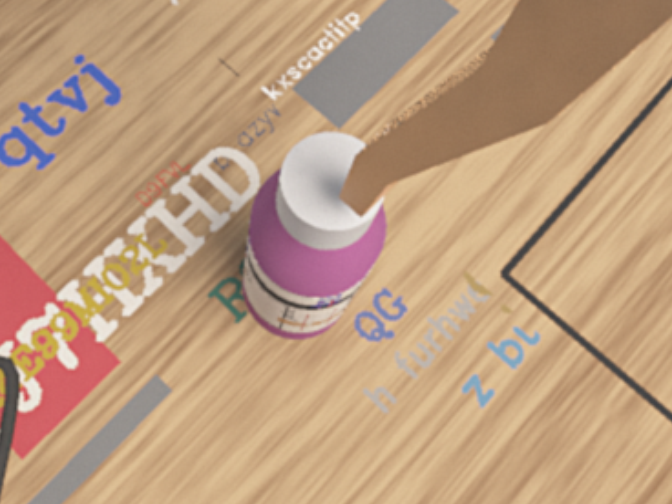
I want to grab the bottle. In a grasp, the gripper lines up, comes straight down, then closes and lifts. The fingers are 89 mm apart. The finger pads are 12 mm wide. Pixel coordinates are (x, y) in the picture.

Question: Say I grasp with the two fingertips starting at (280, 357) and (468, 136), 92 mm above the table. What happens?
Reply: A finger catches its edge, and pushes it aside.
